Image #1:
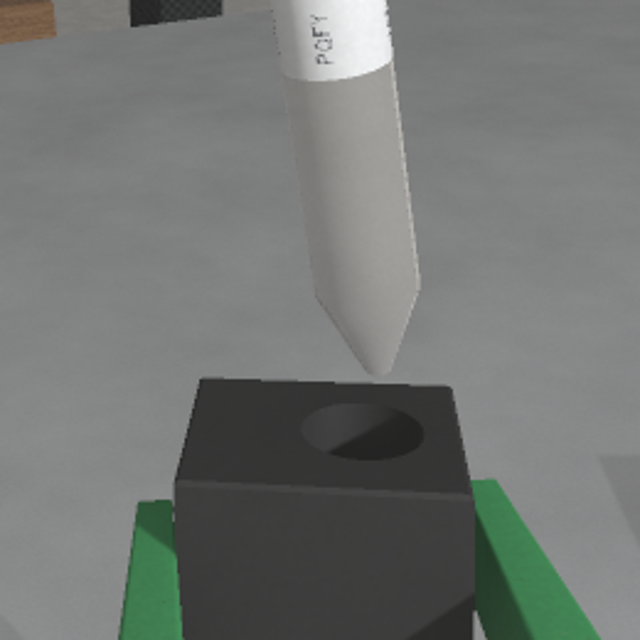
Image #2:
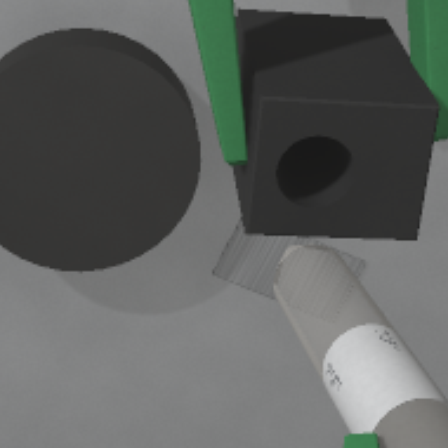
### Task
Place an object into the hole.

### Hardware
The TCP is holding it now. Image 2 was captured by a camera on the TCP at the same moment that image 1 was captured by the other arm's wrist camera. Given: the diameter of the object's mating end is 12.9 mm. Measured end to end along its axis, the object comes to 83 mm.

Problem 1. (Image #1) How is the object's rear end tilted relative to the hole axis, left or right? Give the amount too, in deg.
6.1 degrees left
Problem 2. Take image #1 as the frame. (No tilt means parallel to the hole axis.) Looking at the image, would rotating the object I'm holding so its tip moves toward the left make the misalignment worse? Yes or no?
No
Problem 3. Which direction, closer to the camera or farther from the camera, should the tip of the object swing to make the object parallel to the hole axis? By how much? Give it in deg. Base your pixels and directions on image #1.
8.2 degrees closer
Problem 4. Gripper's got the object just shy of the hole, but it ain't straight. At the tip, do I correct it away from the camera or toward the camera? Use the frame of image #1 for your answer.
Toward
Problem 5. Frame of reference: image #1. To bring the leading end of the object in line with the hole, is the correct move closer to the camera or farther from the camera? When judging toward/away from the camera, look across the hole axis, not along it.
closer
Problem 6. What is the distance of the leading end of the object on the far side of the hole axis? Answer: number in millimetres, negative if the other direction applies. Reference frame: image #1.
15.8
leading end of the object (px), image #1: x=377, y=368
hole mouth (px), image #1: x=362, y=430
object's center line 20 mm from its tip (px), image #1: x=358, y=225
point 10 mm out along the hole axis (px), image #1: x=361, y=348
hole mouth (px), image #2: x=315, y=172
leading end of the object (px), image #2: x=293, y=253
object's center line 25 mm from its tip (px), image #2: x=333, y=316
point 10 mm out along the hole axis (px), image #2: x=324, y=199
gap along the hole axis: 0.4 mm
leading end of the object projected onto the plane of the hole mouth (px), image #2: x=293, y=252
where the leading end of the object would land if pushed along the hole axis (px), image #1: x=377, y=371
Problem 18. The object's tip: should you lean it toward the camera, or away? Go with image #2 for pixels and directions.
toward
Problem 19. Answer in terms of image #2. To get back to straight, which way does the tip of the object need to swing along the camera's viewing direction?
Toward the camera
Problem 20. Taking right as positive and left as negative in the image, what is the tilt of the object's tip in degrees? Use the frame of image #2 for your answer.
-8.7°
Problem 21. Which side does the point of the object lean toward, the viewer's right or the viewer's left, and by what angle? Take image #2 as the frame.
The viewer's left, 8.7°
